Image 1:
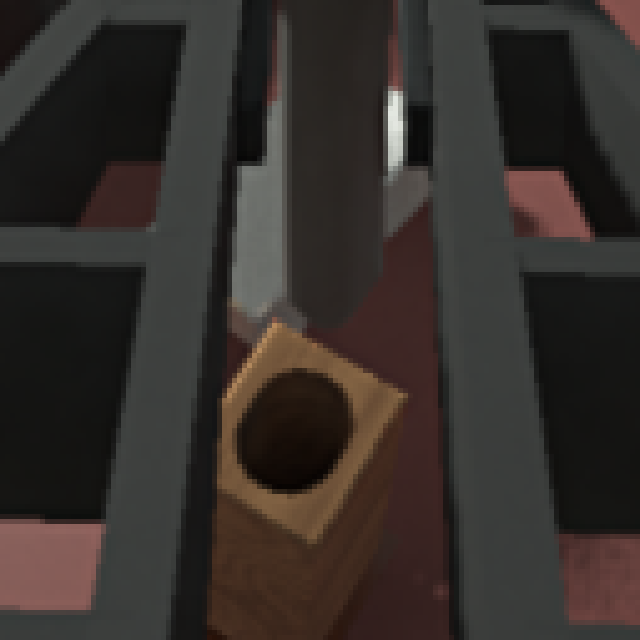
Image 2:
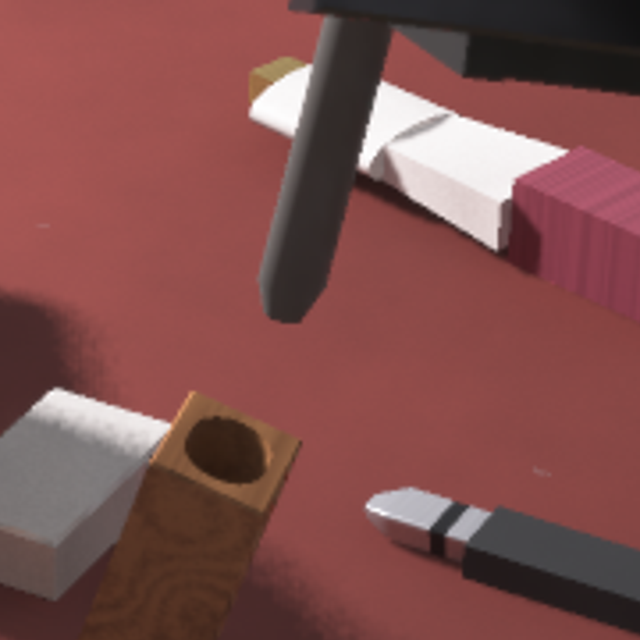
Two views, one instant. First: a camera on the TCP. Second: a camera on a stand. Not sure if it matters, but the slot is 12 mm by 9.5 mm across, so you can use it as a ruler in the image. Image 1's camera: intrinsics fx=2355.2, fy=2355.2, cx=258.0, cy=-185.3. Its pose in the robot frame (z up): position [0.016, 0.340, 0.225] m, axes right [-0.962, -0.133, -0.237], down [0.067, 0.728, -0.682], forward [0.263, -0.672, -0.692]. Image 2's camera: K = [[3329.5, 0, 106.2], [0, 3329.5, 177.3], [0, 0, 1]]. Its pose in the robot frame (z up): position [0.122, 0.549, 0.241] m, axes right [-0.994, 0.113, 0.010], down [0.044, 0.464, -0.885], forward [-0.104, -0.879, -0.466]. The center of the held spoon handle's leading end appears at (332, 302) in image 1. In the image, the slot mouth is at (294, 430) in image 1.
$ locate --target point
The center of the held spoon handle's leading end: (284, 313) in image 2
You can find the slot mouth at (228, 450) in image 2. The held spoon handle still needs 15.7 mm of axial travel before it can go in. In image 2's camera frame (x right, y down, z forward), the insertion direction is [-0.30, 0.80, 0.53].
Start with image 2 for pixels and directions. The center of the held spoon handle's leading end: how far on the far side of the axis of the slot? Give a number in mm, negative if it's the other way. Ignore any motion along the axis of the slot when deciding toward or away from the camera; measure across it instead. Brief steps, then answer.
Image 2: leading end at (284, 313), slot at (228, 450)
Image 1: leading end at (332, 302), slot at (294, 430)
Let g be the gap along the axis, d the offset away from image 2's camera, and s the offset to the right in image 2
s ≈ -0.1 mm
In image 2 it looks 16.3 mm out along the axis: 0.82 g + 0.58 d = 16.3
In image 1 it looks 10.8 mm out along the axis: 0.35 g + 0.86 d - 0.36 s = 10.8
Solving: g = 15.5 mm, d = 6.2 mm
Final answer: 6.2

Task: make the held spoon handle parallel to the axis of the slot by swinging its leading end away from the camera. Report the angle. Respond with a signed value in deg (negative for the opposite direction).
10
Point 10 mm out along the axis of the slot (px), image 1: (298, 388)
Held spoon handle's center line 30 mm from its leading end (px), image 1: (335, 65)
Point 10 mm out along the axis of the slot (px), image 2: (256, 381)
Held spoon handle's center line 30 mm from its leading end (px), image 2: (349, 62)
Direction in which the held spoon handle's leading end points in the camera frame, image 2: [-0.21, 0.91, 0.36]
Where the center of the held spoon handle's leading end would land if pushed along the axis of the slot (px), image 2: (239, 421)
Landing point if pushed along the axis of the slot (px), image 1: (324, 373)

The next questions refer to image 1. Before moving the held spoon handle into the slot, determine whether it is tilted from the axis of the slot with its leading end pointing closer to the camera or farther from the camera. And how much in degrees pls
Closer, 12°
